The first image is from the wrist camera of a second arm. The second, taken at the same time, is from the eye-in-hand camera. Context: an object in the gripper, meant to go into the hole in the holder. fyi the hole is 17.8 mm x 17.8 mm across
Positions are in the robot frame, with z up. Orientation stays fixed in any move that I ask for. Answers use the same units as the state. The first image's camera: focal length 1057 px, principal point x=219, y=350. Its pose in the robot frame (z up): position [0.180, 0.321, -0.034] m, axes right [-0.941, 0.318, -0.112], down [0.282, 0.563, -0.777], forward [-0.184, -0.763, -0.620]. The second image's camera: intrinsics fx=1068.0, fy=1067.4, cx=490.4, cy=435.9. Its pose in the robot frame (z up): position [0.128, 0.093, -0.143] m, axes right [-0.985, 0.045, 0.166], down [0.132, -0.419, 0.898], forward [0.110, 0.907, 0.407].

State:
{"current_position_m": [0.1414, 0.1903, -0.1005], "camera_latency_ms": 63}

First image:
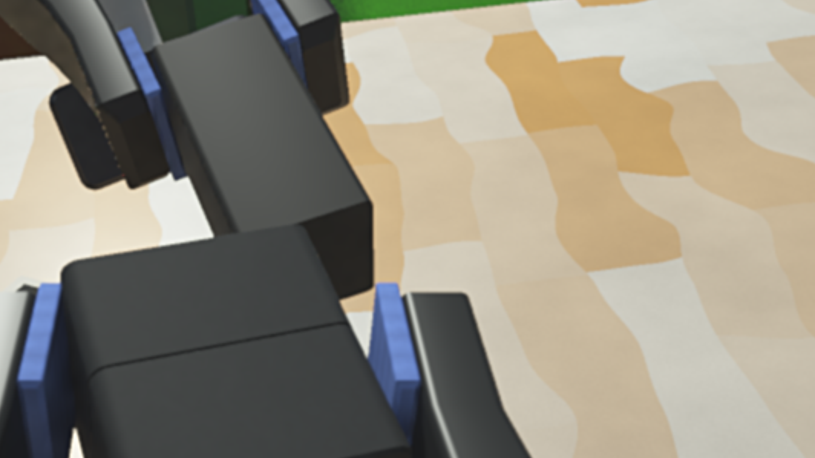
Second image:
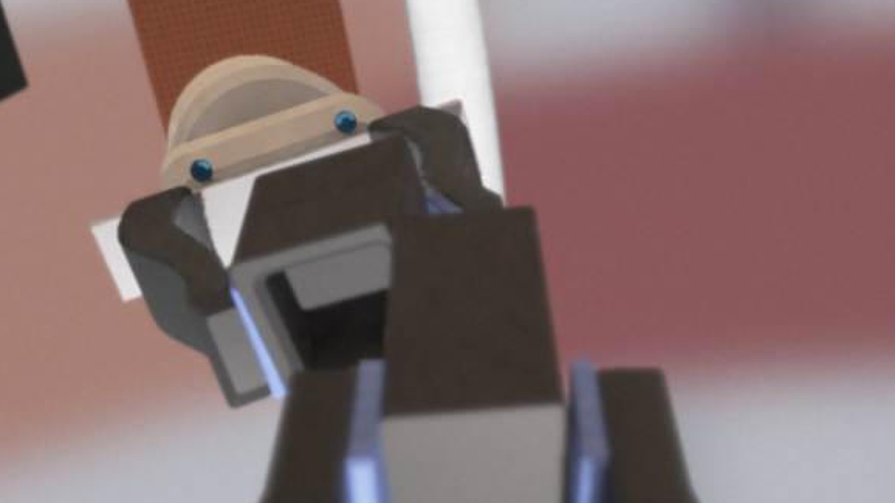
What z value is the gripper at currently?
-0.1005
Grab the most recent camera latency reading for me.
63 ms
